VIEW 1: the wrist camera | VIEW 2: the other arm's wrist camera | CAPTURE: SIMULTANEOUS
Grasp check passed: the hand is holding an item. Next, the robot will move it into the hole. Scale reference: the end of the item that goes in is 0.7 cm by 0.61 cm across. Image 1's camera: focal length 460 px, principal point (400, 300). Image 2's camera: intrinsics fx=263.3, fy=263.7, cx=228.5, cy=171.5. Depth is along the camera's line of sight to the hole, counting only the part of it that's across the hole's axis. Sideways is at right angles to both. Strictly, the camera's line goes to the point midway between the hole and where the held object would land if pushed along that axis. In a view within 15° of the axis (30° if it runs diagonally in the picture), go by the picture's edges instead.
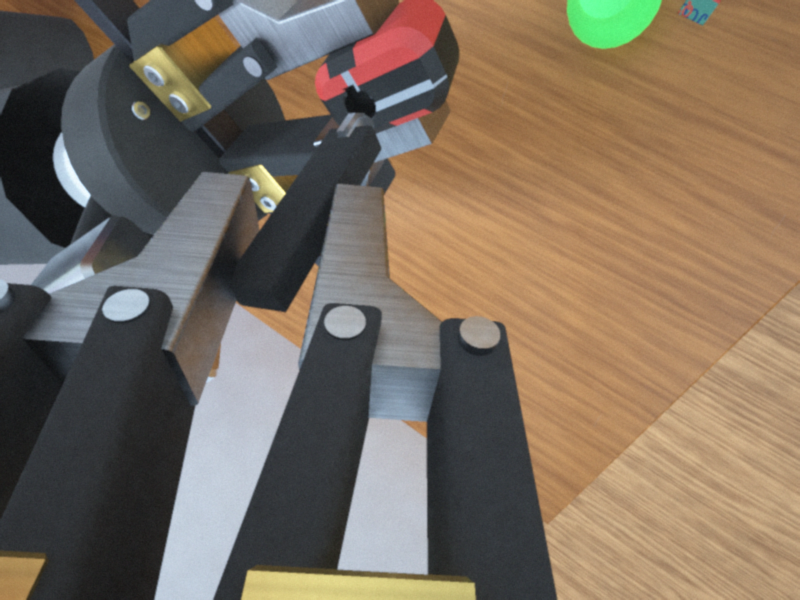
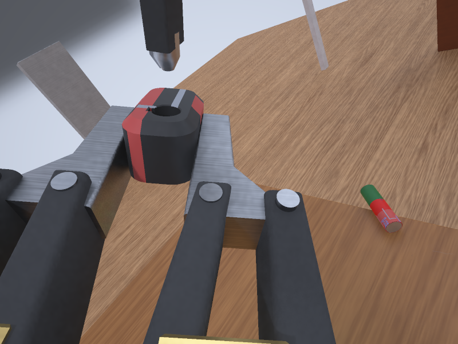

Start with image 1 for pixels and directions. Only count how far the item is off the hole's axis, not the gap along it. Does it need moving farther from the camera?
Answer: Yes.

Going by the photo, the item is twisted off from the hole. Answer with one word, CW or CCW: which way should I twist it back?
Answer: CCW

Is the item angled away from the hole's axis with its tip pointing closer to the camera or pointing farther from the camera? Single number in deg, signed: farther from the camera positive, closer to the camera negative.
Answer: -7

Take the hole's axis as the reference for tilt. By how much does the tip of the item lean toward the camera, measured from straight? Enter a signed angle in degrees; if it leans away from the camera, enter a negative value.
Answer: 7°

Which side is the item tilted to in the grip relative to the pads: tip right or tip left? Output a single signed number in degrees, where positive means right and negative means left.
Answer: 18

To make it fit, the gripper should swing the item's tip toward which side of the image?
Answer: Left
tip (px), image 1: (366, 122)
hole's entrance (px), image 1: (359, 106)
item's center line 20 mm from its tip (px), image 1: (321, 192)
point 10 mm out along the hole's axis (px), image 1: (345, 134)
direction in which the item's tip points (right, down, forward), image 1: [0.35, -0.80, 0.49]
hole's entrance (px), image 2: (166, 110)
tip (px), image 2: (168, 68)
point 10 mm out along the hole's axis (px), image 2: (163, 67)
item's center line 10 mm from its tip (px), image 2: (164, 22)
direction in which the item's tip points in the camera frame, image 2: [-0.07, 0.72, 0.69]
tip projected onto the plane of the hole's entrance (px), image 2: (169, 103)
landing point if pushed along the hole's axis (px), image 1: (377, 98)

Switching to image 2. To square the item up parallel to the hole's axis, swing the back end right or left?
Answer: right

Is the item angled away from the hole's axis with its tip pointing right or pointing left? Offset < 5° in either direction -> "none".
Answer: none
